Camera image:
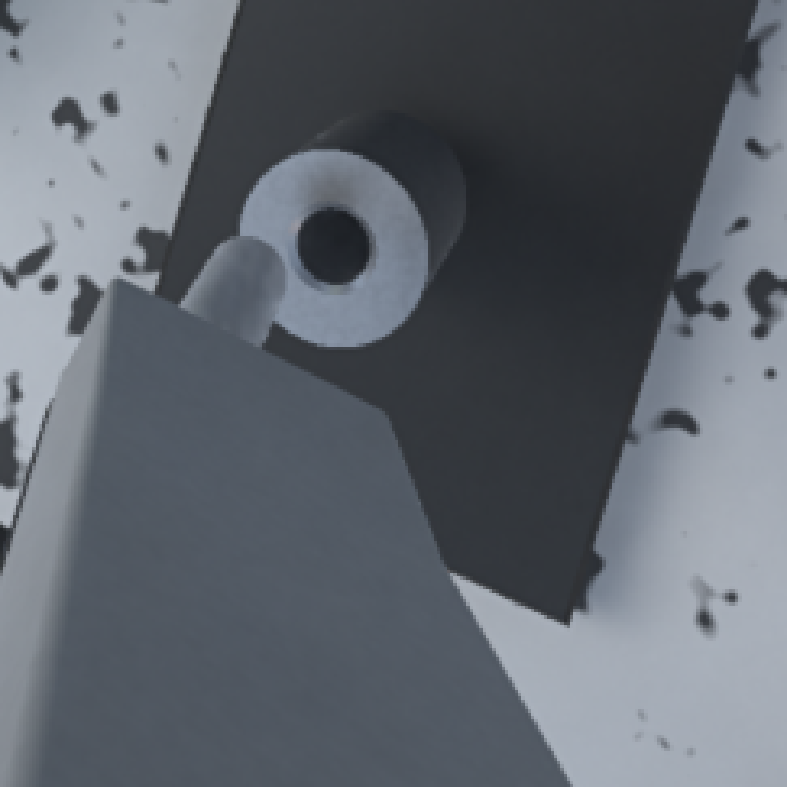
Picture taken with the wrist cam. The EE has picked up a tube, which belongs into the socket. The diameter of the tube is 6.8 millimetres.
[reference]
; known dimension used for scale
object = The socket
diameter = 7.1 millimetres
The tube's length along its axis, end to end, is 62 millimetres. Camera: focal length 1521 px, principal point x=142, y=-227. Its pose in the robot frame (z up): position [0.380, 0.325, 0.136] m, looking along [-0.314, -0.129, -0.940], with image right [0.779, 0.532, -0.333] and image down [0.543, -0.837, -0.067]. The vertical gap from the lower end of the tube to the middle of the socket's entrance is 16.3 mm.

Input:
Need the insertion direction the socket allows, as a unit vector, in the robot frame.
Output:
[0.00, 0.00, -1.00]
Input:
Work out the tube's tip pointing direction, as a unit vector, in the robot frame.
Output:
[-0.12, -0.03, -0.99]
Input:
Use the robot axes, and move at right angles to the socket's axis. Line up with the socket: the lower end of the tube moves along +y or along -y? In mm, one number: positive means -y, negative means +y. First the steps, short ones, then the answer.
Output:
Move right ≈ 3.6 mm, along [0.83, 0.56, 0.00]
Move down in the image ≈ 1.0 mm, along [0.56, -0.83, 0.00]
y: 3.6 × 0.56 + 1.0 × -0.83 = 1.2 mm
Final answer: -1.2
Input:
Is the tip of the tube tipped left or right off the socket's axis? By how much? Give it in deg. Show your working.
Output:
Tip at x=246, y=277
10 mm back along its center line: x=226, y=314
If it were straight, that would be at x=212, y=308
The difference has a component of 14.4 px right
At about 12.5 px/mm, that's 14.4 / 12.5 = 1.2 mm
Its tail end leans asin(1.2 / 10) = 7° that way, so its tip points left
Final answer: 7° left
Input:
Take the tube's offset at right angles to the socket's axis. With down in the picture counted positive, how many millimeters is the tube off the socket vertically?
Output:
-1.0 mm
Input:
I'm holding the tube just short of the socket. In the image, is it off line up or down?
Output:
up
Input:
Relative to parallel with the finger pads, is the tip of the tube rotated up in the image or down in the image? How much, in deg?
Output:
0°
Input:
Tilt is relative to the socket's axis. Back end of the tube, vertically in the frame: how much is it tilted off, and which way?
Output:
2°, down
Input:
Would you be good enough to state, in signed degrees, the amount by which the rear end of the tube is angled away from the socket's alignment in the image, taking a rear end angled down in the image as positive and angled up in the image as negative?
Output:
+2°
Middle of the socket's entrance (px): x=331, y=248
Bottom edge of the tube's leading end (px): x=247, y=318
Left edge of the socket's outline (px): x=294, y=245
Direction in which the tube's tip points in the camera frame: [0.22, 0.03, 0.97]
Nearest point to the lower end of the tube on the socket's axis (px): x=288, y=292
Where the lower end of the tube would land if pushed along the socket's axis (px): x=293, y=234
